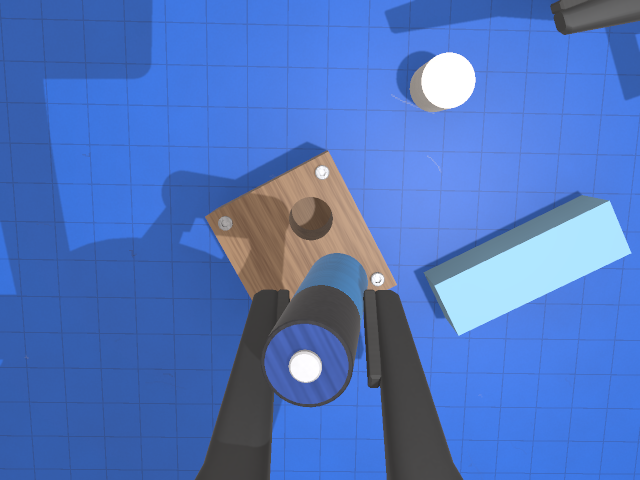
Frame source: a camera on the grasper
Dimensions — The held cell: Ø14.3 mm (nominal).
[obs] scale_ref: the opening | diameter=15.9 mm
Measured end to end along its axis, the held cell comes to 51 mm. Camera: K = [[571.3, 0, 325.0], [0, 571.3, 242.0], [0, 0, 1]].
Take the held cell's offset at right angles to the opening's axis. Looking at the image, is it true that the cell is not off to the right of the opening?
No

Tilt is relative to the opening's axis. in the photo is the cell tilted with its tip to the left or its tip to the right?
right

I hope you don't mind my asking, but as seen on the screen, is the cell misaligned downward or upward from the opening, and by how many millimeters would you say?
Downward, 5.3 mm

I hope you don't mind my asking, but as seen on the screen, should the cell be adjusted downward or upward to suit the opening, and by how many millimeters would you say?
Upward, 5.3 mm
